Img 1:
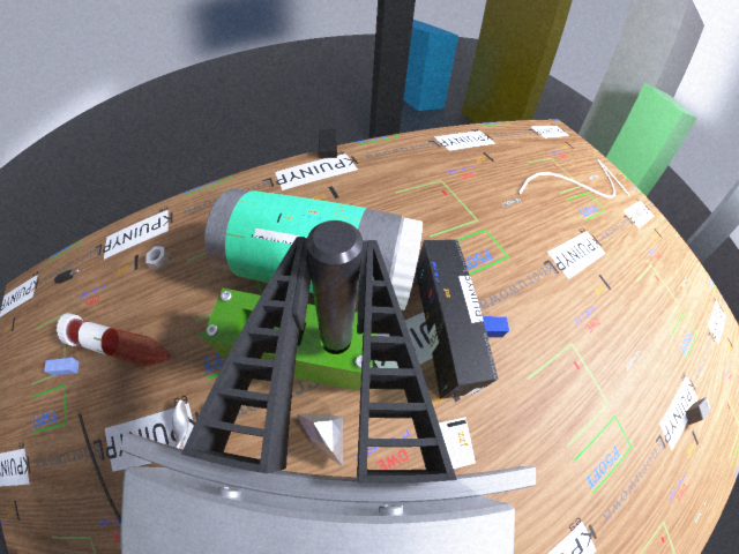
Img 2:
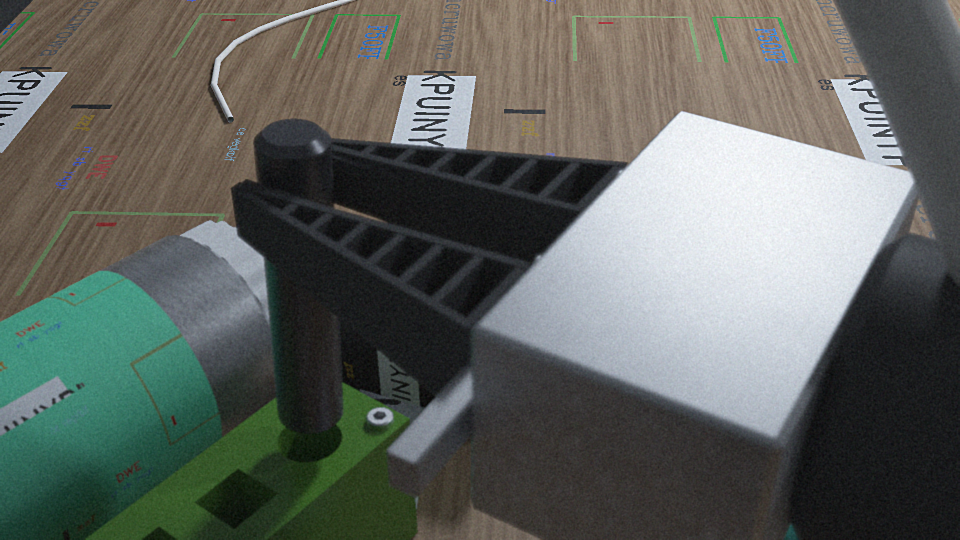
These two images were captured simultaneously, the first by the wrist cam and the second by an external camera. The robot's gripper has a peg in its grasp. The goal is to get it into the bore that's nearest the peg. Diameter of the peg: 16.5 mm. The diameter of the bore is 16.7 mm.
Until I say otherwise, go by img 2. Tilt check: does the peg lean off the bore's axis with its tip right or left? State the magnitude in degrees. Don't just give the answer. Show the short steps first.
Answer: Tip at (311, 416)
50 mm back along its center line: (300, 252)
If it were straight, that would be at (288, 253)
The difference has a component of 11.4 px right
At about 4.45 px/mm, that's 11.4 / 4.45 = 2.6 mm
Its rear end leans asin(2.6 / 50) = 3° that way, so its tip points left
=> 3 deg left
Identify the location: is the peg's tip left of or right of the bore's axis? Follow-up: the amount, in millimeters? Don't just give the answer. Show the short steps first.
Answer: Tip at (311, 416), bore at (309, 439)
Gap along the axis ≈ 7.6 mm
Pushed straight in, it lands at (314, 439)
Its miss has a component of 4.4 px right
Scale that way ≈ 3.95 px/mm
Offset = 4.4 / 3.95 = 1.1 mm
=> 1.1 mm right
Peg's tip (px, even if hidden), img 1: (336, 336)
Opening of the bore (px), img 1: (335, 339)
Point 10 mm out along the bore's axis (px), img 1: (334, 332)
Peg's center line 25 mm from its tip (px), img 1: (335, 316)
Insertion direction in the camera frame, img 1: [-0.04, 0.56, 0.83]
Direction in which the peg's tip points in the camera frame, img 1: [-0.08, 0.52, 0.85]
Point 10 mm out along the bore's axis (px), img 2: (305, 410)
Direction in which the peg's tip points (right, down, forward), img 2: [-0.03, 0.82, 0.57]
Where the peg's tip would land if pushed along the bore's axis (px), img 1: (336, 341)
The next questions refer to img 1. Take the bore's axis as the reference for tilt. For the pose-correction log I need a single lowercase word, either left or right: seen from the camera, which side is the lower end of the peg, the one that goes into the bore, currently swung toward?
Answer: left
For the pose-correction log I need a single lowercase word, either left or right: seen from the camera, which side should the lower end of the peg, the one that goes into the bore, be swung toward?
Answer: right
